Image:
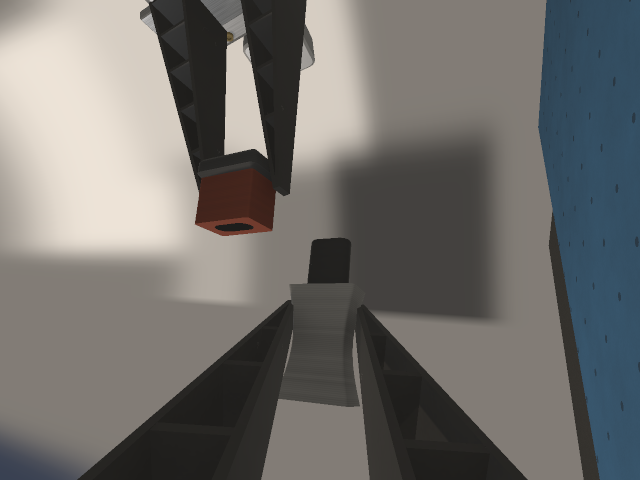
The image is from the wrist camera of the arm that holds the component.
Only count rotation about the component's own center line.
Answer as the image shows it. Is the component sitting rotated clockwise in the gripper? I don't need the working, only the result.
No
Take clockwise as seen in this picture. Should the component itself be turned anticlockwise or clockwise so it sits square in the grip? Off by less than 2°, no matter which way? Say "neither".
Clockwise
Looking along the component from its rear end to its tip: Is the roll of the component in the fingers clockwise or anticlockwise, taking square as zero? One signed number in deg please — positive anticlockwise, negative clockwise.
+22
